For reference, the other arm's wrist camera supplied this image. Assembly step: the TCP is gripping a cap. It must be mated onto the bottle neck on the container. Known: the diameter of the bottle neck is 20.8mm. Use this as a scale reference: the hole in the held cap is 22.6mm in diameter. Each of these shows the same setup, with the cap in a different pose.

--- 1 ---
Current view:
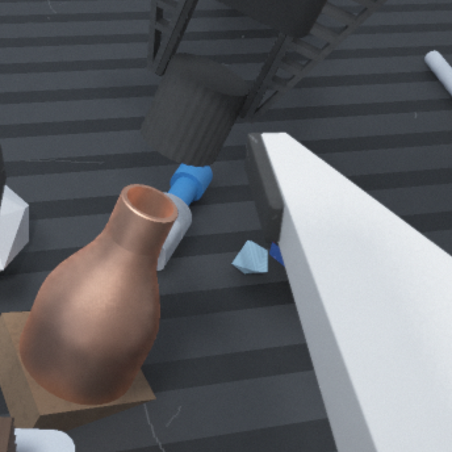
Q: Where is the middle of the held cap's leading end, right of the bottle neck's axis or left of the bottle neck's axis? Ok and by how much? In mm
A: 0.0 mm

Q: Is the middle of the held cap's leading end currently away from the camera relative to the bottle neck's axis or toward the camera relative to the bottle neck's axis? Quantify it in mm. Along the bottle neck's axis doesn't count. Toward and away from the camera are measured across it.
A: 0.0 mm
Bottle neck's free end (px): (150, 201)

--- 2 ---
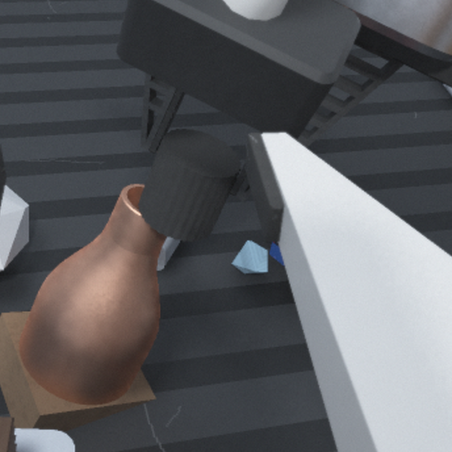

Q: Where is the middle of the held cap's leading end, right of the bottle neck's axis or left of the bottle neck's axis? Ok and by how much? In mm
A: Right, 9.5 mm

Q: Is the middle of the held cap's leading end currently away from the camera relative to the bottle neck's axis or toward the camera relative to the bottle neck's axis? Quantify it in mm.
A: Toward, 3.8 mm
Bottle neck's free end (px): (150, 201)

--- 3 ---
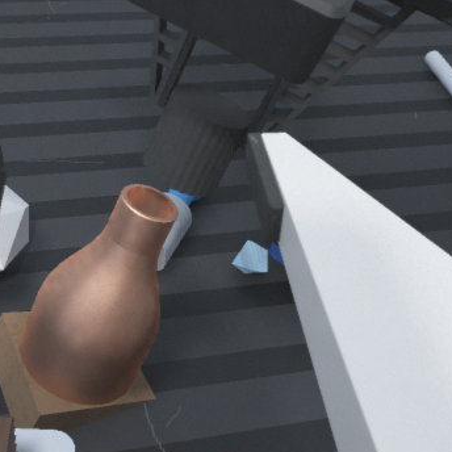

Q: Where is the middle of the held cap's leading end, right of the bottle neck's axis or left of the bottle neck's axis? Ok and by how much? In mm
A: Right, 4.5 mm

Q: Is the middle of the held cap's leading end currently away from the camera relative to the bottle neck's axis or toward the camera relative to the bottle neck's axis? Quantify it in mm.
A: Toward, 0.4 mm
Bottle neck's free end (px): (150, 201)

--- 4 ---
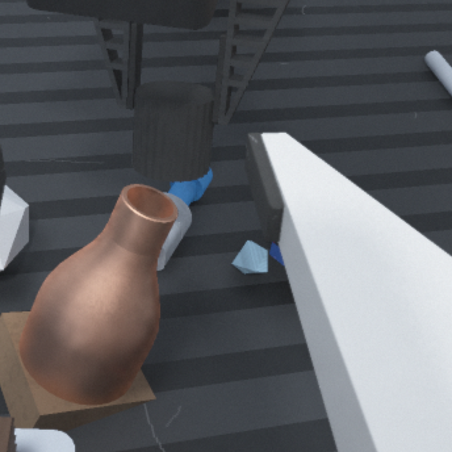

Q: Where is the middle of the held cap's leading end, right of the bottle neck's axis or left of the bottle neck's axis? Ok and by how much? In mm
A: Right, 0.8 mm

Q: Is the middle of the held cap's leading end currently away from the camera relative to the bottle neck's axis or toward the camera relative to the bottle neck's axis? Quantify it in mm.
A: Away, 5.0 mm
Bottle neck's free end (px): (150, 201)

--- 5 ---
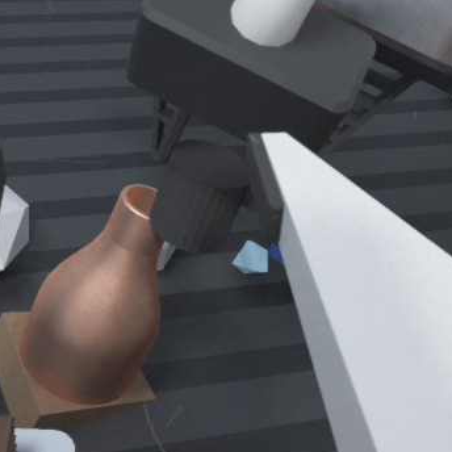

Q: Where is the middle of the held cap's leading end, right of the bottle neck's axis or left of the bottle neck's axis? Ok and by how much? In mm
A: Right, 14.6 mm

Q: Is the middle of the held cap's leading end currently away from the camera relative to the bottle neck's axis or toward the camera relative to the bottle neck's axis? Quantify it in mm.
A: Toward, 6.7 mm
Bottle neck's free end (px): (150, 201)
